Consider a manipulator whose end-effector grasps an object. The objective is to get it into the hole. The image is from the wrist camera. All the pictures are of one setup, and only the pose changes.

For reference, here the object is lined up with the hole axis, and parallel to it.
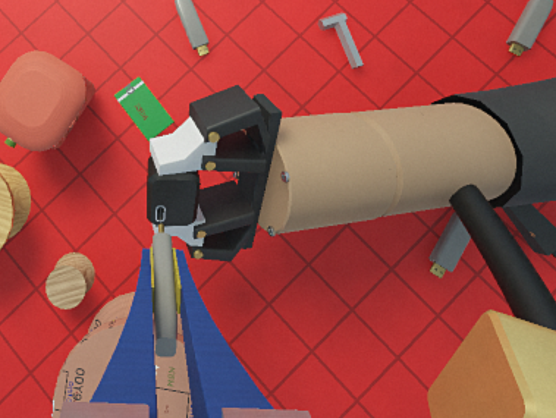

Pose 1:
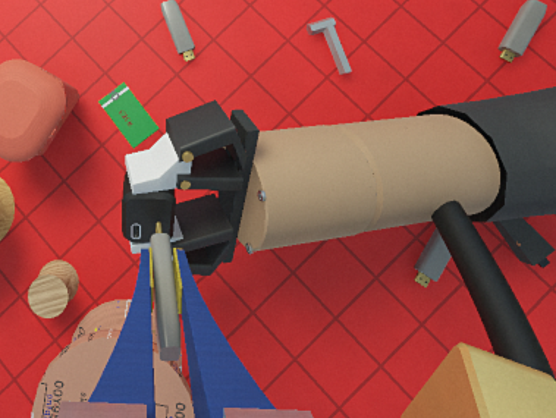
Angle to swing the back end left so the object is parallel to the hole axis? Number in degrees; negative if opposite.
3
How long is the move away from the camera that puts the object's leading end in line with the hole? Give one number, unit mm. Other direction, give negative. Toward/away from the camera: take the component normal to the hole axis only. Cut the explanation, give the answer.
6.6
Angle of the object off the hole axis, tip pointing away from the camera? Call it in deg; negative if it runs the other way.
-5
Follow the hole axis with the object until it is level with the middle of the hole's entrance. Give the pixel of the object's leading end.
[158, 221]
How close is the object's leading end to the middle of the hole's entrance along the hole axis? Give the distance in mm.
3.3 mm

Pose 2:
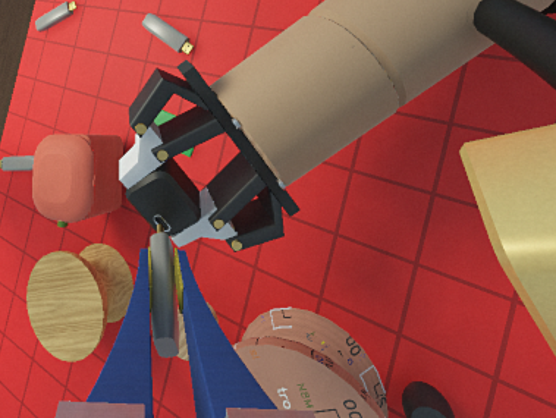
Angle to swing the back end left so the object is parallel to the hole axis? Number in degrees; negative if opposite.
6
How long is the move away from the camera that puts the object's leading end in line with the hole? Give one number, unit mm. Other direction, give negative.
-1.4
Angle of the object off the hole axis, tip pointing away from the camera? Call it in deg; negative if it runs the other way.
-6
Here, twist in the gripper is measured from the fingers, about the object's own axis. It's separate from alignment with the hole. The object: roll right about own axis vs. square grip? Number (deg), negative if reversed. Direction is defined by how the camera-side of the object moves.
-16
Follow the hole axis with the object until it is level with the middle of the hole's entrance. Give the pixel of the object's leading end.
[161, 225]
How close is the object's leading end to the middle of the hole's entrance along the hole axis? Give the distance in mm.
2.7 mm

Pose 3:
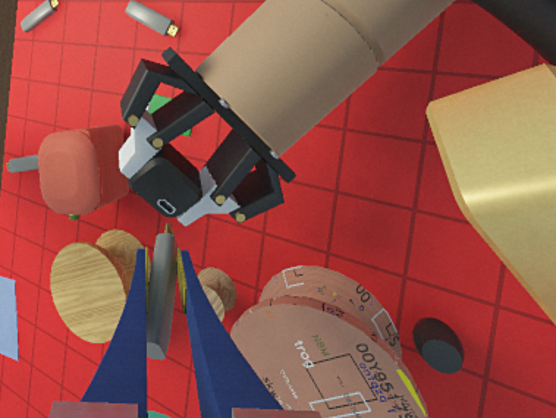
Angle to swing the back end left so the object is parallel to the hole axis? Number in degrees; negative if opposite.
-8
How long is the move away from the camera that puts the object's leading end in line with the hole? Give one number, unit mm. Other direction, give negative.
-1.9
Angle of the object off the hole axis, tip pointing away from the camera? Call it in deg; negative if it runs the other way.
-7
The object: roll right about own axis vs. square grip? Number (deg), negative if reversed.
-19
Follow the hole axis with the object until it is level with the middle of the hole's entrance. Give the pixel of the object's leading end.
[169, 209]
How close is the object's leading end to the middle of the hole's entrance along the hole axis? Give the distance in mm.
11.9 mm

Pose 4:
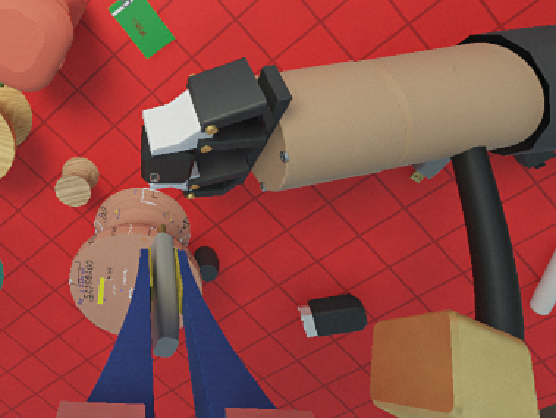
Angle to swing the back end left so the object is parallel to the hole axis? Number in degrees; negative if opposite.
1
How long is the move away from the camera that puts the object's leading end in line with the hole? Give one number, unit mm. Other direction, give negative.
-4.6
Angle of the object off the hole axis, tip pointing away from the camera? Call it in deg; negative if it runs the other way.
26
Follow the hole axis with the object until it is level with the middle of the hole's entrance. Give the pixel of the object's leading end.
[160, 181]
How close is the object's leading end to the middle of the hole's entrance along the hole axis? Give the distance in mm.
22.7 mm

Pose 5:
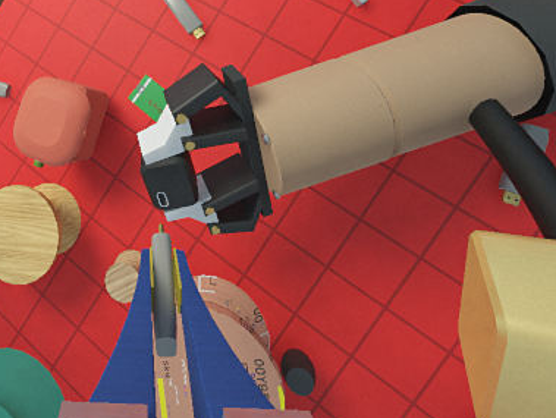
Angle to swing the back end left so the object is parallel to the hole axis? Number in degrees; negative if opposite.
3
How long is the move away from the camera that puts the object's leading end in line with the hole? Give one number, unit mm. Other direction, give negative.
2.2
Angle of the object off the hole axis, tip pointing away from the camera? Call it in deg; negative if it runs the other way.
1
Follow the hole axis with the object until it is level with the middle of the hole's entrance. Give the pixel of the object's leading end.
[161, 196]
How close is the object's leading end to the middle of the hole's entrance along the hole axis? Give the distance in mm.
20.7 mm

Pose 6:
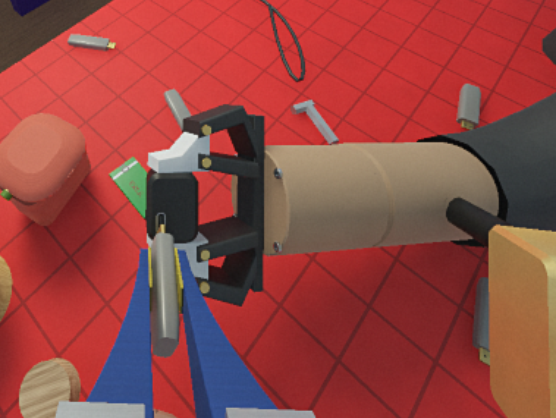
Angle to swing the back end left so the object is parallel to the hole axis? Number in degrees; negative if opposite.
-8
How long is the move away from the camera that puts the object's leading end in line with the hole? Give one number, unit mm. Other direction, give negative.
-1.4
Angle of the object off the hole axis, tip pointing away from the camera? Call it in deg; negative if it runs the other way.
-28
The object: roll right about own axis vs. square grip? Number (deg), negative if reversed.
15
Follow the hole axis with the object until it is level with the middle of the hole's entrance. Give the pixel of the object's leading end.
[160, 226]
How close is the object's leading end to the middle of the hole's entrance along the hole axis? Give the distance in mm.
4.1 mm

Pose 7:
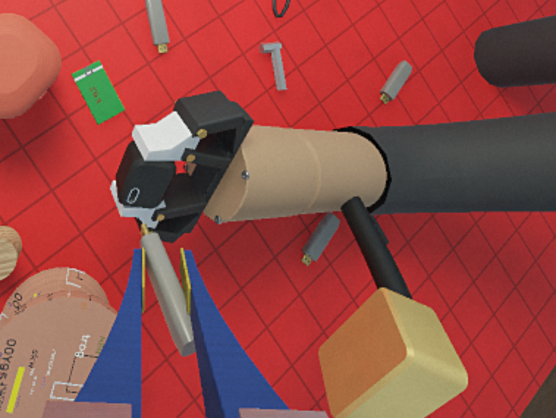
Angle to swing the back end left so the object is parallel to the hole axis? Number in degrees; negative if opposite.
10
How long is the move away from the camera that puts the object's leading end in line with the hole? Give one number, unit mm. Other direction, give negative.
4.1
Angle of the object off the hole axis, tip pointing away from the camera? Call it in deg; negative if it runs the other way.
-5
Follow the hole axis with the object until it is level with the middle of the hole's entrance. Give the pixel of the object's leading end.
[135, 189]
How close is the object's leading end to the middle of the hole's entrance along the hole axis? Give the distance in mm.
23.6 mm
